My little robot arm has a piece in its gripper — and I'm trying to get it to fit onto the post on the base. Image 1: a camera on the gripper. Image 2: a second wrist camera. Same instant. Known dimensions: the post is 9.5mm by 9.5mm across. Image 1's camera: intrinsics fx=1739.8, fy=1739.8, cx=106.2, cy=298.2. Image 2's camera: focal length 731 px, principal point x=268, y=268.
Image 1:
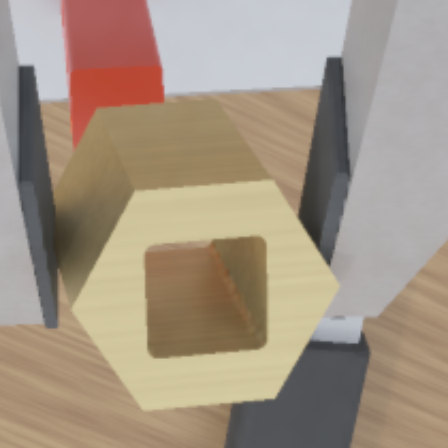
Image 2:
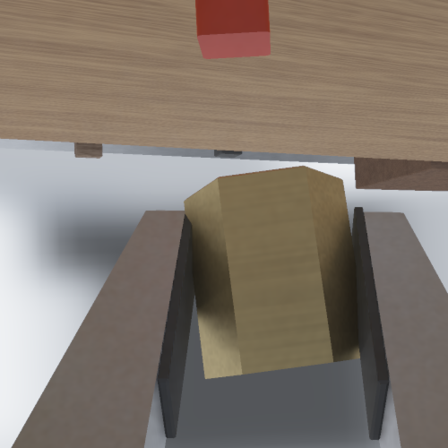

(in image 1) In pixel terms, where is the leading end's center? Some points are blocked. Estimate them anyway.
x=159, y=201
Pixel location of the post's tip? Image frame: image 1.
x=118, y=111
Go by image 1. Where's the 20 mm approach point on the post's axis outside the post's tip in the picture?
x=130, y=190
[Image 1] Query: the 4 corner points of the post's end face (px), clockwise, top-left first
x=69, y=69, x=163, y=65, x=165, y=151, x=73, y=156
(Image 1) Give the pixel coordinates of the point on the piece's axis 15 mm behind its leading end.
x=186, y=257
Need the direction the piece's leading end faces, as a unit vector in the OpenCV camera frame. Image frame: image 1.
[-0.13, -0.37, 0.92]
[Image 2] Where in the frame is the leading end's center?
x=263, y=188
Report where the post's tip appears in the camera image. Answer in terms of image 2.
x=235, y=45
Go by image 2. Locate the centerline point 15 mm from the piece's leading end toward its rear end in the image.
x=277, y=297
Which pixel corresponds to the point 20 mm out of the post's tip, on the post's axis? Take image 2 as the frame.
x=243, y=193
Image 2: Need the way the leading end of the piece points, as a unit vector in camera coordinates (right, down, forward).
[-0.13, -0.98, 0.13]
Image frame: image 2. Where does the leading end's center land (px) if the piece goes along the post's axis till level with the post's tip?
x=255, y=48
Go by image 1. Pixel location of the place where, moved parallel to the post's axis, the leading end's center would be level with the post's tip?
x=144, y=124
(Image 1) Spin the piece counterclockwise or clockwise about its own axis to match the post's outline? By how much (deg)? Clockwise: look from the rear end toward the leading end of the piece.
0°
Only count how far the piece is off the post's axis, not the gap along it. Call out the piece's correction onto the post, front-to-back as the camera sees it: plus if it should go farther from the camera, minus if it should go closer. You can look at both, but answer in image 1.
-2 mm
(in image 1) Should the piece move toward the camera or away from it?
toward
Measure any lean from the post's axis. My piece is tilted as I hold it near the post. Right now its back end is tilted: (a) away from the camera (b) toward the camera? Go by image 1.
b
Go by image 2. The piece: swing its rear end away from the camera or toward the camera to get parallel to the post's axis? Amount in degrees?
away, 5°
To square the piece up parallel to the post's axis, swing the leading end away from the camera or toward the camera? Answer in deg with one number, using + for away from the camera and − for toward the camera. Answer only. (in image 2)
-5
